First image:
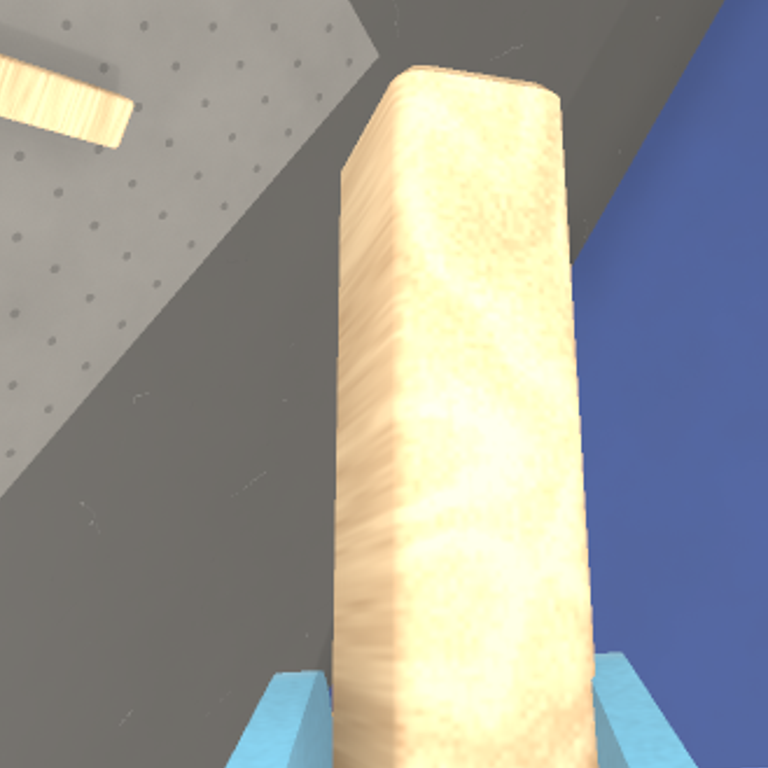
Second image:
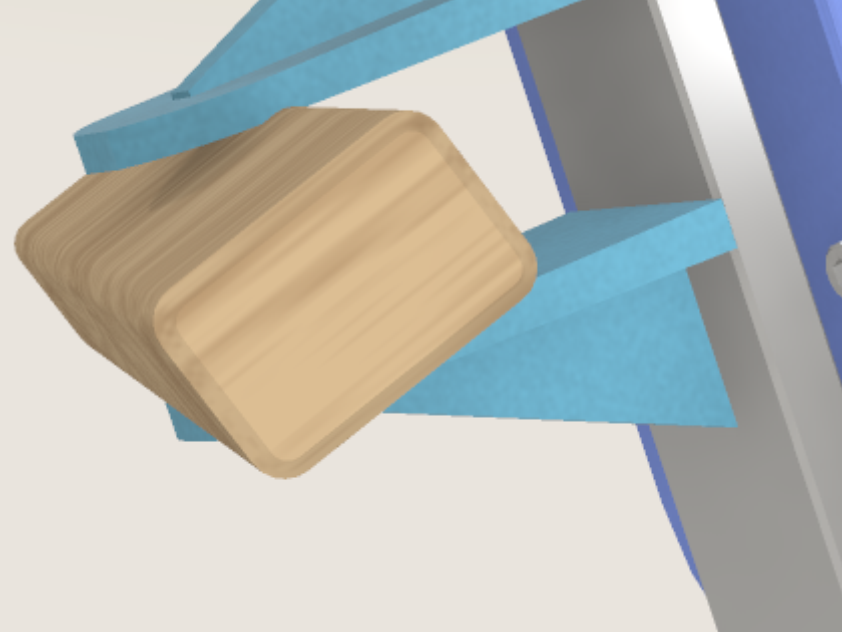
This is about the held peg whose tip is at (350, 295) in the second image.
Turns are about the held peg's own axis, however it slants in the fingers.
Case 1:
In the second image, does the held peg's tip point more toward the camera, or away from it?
toward

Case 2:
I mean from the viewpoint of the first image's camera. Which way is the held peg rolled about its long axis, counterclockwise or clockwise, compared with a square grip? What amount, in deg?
19 degrees clockwise

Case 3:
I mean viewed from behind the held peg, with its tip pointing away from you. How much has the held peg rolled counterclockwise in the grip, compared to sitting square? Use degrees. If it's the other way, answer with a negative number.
-19

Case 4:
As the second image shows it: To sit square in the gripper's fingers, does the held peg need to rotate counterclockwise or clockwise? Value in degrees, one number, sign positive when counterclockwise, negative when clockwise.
-19
